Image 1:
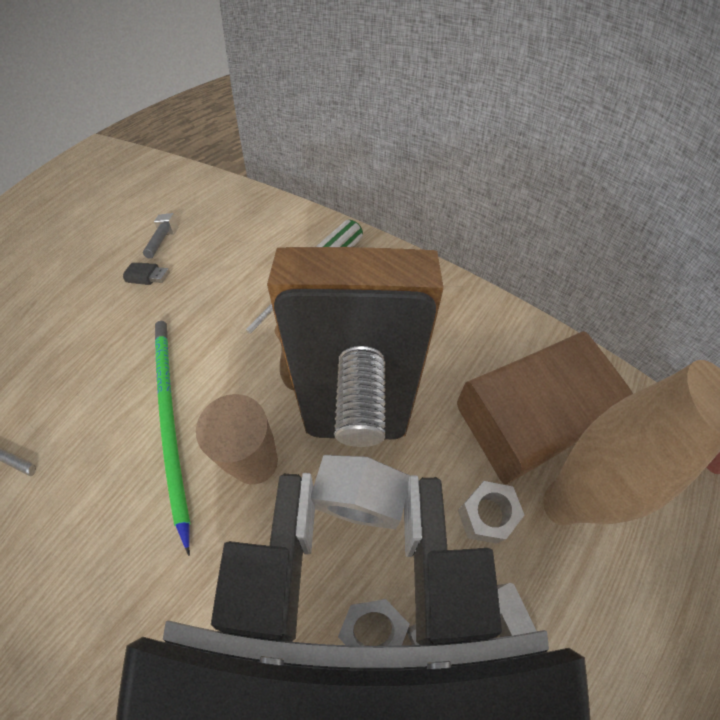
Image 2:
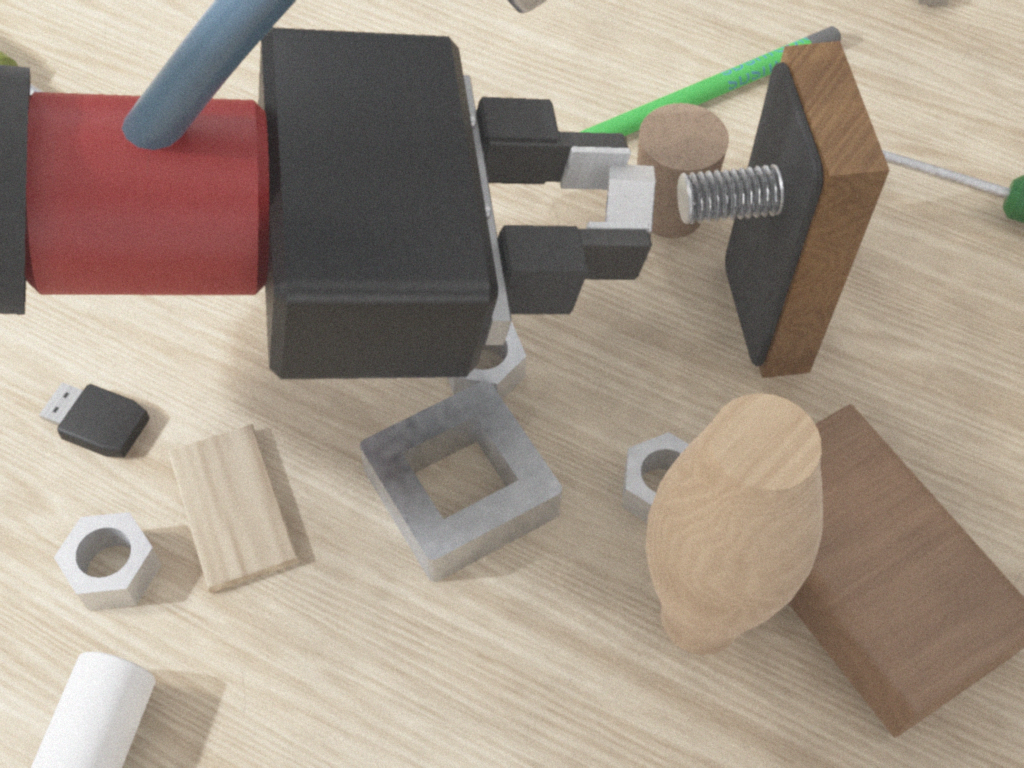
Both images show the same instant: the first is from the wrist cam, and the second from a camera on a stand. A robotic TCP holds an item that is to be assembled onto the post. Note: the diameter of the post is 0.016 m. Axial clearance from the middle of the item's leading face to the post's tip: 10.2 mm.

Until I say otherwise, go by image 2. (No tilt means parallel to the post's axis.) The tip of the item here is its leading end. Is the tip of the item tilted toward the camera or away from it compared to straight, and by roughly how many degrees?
Toward the camera, 8.6°
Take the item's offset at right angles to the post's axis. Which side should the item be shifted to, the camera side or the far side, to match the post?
The camera side, 0.8 mm.
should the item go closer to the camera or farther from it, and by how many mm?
closer to the camera, 0.8 mm
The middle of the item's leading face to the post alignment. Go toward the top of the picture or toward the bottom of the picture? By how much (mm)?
3.6 mm up
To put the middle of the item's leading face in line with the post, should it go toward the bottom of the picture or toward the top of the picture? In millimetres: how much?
3.6 mm up
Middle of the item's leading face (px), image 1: (366, 472)
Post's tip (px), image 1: (359, 438)
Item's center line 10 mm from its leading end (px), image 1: (358, 503)
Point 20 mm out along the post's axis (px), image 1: (358, 501)
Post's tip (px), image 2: (683, 199)
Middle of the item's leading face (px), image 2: (650, 214)
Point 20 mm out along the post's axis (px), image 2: (618, 205)
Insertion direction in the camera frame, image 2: [0.99, -0.11, 0.08]
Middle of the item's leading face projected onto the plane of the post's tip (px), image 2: (683, 210)
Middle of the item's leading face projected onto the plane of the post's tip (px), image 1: (367, 441)
